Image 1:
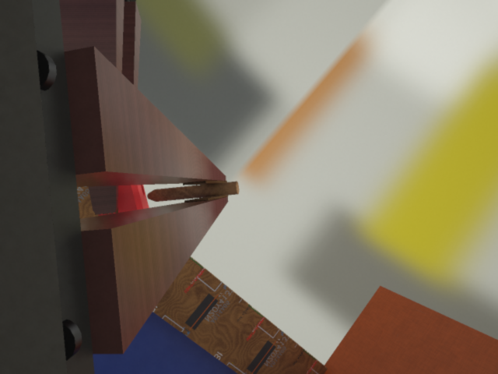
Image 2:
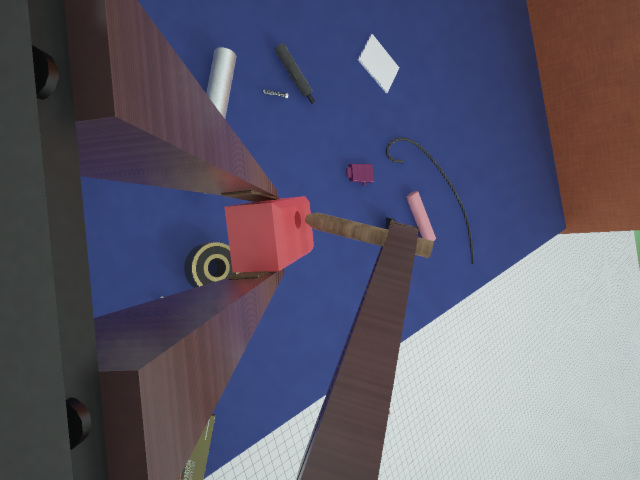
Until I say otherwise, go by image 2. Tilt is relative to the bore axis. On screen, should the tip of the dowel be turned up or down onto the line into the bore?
down

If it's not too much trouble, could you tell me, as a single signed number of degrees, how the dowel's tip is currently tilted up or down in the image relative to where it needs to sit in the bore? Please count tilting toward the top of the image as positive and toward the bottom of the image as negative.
+18°

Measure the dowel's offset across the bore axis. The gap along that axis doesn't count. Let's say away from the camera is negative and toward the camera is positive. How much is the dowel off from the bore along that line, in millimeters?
-3.9 mm

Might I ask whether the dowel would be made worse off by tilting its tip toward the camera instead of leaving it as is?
Yes

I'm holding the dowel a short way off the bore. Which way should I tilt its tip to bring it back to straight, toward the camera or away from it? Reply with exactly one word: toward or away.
away
